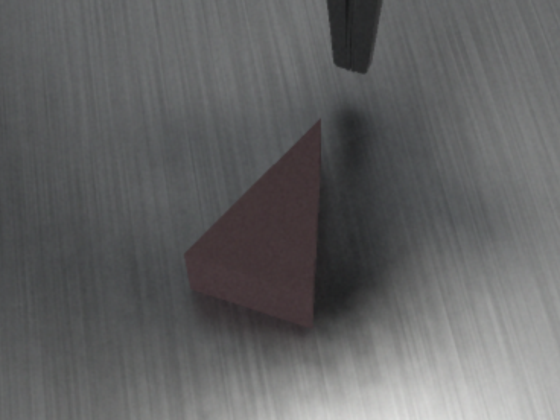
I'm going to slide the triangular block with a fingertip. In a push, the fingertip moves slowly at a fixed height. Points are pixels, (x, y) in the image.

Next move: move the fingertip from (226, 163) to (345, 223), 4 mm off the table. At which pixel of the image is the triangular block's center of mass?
(274, 237)

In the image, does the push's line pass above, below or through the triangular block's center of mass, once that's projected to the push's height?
Above it

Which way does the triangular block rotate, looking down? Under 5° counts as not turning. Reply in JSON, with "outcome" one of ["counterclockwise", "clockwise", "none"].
{"outcome": "clockwise"}
